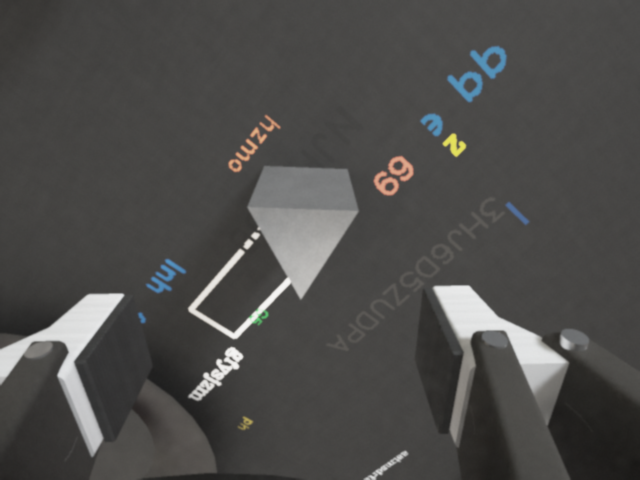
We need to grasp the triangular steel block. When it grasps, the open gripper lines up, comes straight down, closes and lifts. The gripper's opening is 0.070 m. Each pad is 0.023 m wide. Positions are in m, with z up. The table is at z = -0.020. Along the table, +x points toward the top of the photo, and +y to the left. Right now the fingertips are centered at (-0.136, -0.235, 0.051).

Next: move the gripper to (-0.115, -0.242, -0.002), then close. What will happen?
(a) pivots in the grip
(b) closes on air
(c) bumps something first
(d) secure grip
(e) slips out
d
